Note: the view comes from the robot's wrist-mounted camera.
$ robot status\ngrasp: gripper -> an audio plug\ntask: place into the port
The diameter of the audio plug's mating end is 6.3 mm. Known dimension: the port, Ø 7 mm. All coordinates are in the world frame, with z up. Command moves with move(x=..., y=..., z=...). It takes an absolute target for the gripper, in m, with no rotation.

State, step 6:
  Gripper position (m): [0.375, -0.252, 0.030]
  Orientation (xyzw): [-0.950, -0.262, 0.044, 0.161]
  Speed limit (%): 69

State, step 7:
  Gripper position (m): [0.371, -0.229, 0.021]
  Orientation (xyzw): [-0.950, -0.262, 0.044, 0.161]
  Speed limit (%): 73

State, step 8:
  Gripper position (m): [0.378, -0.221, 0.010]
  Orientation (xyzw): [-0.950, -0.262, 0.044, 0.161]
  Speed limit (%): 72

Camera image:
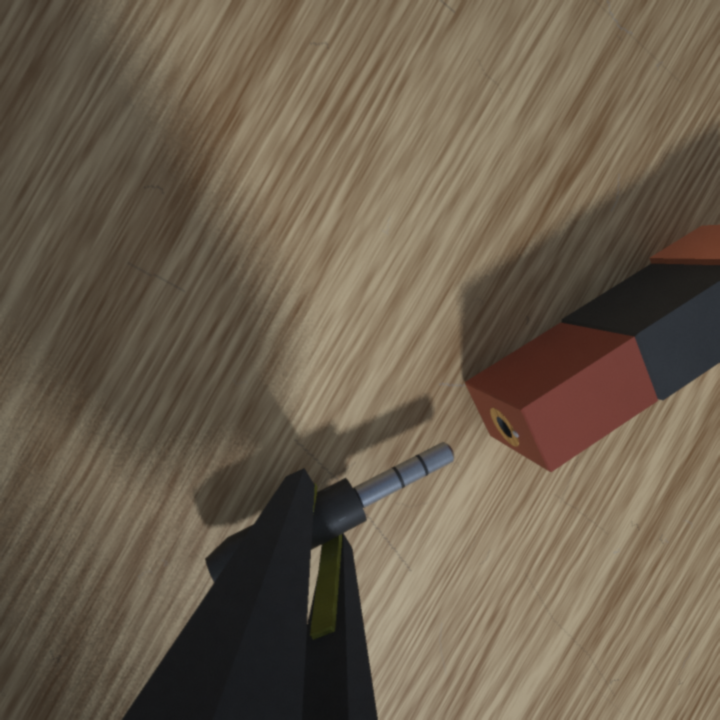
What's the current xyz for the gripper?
[0.378, -0.221, 0.010]
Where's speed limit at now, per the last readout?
72%
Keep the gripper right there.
move(x=0.378, y=-0.221, z=0.010)
